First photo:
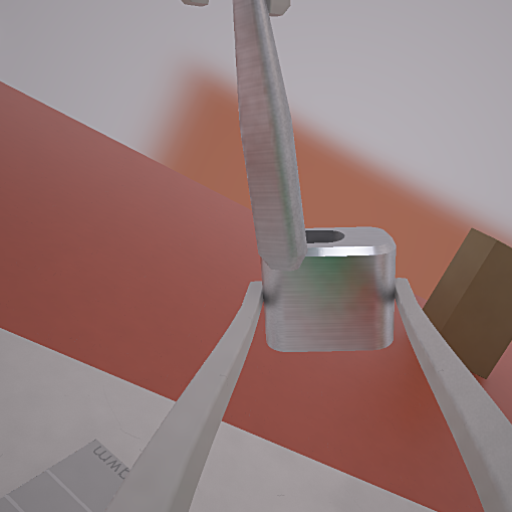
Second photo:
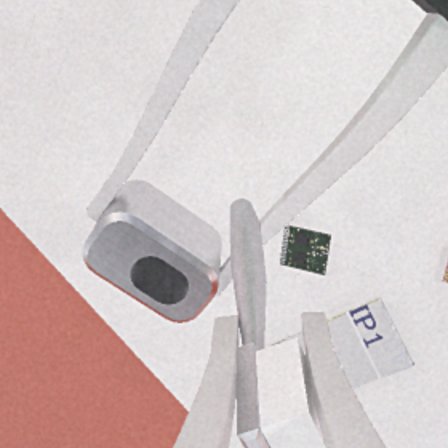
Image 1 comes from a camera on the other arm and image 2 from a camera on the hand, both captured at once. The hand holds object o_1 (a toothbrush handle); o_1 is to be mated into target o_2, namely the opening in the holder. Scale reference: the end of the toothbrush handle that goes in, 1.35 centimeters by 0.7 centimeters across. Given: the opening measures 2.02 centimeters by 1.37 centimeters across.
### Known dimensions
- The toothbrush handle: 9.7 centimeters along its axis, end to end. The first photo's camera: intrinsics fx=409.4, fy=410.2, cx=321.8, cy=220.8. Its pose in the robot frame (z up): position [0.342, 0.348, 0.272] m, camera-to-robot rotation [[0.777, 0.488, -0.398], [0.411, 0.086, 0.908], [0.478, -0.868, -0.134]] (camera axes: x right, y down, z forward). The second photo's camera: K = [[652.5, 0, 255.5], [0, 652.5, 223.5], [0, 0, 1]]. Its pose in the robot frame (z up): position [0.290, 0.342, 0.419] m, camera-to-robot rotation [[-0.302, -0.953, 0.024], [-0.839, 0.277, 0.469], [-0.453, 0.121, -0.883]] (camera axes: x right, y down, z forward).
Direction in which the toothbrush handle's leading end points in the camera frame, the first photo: [0.11, 0.97, 0.21]
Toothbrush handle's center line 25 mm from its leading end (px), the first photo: (271, 167)
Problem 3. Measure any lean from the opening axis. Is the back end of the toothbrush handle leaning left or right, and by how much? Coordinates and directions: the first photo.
Left, 5°
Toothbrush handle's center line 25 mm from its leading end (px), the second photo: (247, 252)
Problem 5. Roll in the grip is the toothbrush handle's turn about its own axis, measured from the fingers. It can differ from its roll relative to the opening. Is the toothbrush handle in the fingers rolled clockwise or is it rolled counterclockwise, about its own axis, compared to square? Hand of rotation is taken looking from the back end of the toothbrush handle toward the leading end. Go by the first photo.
Counterclockwise
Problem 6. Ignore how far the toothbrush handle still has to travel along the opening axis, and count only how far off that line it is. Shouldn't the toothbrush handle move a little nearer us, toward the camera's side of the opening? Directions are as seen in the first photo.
No
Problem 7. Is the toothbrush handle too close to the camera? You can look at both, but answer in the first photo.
Yes.
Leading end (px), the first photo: (284, 267)
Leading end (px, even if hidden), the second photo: (245, 212)
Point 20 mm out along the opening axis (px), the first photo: (313, 178)
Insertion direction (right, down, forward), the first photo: [0.03, 0.96, 0.28]
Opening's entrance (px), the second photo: (159, 280)
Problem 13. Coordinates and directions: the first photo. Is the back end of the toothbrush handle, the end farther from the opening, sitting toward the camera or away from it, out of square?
Away from it
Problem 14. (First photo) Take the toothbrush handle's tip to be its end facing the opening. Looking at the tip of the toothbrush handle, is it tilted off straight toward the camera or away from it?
Toward
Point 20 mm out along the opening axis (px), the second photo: (151, 310)
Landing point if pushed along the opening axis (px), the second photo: (245, 207)
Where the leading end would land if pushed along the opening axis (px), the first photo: (285, 283)
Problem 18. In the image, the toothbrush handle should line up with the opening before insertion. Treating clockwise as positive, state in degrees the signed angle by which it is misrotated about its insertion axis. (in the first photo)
+31°
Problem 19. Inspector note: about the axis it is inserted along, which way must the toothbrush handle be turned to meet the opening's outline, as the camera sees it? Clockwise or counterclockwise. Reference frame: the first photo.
counterclockwise
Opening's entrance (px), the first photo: (315, 236)
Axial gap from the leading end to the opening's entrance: 4 mm
